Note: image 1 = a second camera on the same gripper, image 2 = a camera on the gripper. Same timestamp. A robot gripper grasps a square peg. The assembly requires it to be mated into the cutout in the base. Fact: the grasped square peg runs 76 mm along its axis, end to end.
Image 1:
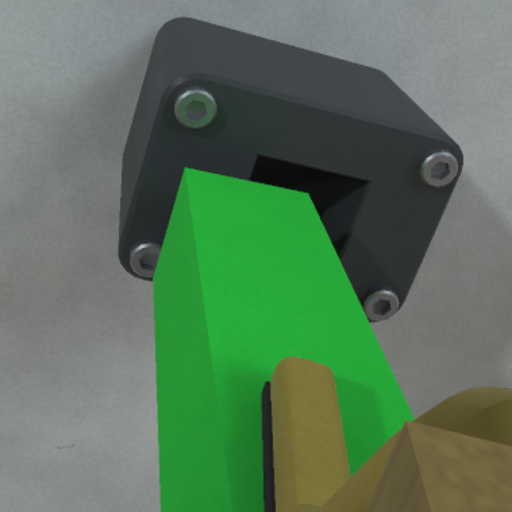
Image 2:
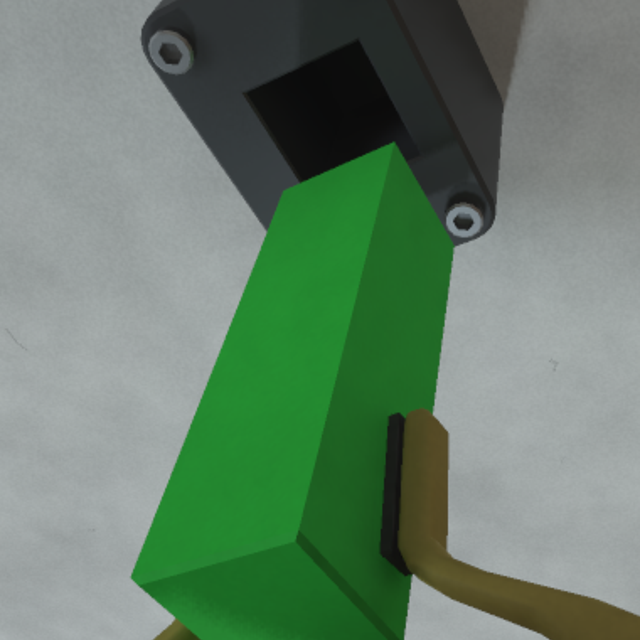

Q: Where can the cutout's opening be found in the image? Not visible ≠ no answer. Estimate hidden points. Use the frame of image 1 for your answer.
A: x=295, y=221
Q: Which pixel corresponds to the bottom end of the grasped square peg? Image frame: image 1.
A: x=229, y=234
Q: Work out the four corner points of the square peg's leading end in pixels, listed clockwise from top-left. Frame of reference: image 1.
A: x=187, y=170, x=301, y=194, x=267, y=292, x=158, y=273
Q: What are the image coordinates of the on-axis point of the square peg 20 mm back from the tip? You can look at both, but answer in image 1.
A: x=246, y=307
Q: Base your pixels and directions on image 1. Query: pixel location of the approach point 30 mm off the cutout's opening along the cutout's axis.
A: x=338, y=328
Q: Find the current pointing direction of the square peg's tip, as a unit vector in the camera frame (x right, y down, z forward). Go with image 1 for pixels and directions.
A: [-0.13, -0.36, 0.92]
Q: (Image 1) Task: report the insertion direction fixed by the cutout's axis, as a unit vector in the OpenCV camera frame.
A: [-0.13, -0.36, 0.92]
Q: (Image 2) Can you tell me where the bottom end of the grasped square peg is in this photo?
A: x=371, y=216
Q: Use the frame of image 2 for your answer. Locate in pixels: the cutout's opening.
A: x=334, y=125
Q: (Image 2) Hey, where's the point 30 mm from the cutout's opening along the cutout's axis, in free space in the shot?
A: x=298, y=228
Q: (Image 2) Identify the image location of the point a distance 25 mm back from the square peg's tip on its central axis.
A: x=346, y=311
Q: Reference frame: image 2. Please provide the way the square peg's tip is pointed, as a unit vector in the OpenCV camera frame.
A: [0.06, -0.69, 0.72]
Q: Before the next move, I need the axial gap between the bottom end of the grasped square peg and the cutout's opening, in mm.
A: 8.1
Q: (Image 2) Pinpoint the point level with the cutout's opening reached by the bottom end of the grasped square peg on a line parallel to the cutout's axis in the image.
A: x=377, y=190
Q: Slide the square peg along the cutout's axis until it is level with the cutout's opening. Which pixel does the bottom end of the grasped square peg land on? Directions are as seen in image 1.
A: x=224, y=210
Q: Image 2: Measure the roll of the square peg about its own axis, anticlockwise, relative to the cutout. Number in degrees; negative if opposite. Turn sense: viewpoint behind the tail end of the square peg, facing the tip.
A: 1.1
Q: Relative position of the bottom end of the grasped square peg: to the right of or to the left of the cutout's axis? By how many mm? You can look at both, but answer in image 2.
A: 9.5 mm right
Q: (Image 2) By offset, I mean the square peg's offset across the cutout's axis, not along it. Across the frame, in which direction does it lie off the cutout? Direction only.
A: right
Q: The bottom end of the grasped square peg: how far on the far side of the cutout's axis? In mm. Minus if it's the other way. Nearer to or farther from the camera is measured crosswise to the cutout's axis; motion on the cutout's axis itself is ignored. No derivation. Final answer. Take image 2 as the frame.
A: 8.6
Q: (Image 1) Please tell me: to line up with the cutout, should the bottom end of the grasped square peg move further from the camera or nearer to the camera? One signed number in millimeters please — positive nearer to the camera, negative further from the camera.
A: -6.4
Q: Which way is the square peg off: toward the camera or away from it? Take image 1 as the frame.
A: Toward the camera, 6.4 mm.
